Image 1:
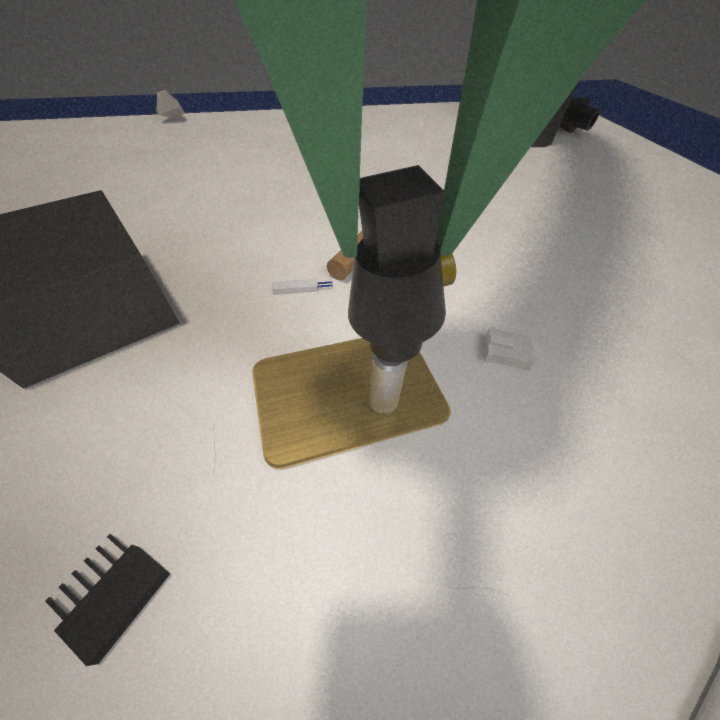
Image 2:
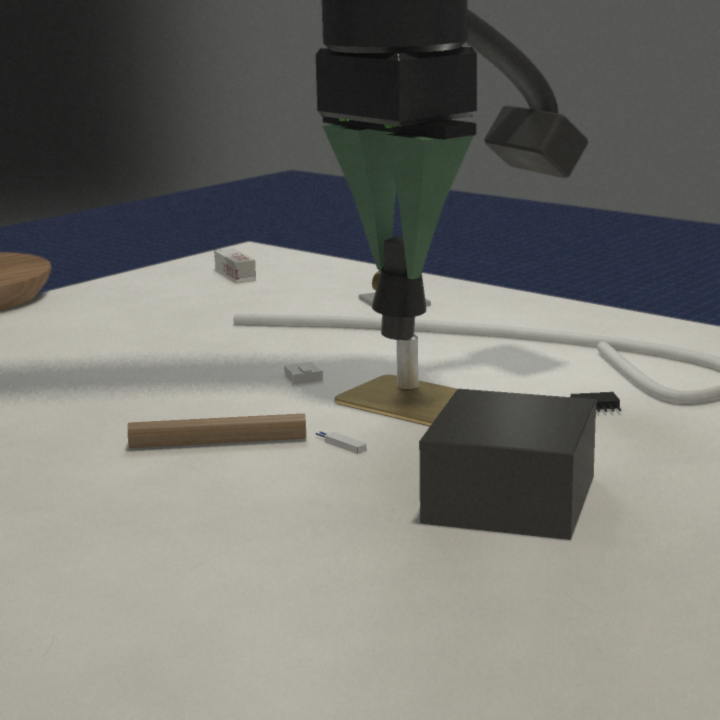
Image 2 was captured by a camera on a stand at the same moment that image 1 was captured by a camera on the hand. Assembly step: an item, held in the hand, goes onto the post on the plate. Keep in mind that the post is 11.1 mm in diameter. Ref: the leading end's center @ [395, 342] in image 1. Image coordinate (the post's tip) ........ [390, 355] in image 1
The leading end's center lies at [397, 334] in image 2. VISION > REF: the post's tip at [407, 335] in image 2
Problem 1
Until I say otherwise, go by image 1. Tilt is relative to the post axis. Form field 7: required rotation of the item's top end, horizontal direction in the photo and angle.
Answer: Right, 6°
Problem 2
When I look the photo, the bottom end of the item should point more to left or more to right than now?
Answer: left
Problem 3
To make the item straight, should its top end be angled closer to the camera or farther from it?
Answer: It should be angled farther from the camera.
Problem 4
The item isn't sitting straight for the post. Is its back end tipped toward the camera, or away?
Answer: Toward
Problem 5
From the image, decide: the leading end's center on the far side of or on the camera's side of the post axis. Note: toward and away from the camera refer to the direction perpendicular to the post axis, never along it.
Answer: Far side
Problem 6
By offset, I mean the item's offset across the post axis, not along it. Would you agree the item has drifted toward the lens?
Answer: No
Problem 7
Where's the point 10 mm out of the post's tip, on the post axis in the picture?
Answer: [394, 334]
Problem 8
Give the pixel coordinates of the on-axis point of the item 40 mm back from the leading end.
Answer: [397, 227]
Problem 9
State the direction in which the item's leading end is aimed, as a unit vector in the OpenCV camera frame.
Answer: [0.08, 0.61, 0.79]
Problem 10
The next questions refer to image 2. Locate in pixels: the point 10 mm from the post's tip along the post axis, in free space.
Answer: [406, 316]
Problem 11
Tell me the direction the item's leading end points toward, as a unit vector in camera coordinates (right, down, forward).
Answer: [-0.05, 0.93, 0.37]
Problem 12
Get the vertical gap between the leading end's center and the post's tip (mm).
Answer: 1.0 mm
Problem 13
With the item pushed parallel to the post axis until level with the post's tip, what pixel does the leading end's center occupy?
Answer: [397, 336]
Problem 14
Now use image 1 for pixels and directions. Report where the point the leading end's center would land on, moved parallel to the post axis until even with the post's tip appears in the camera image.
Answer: [395, 344]
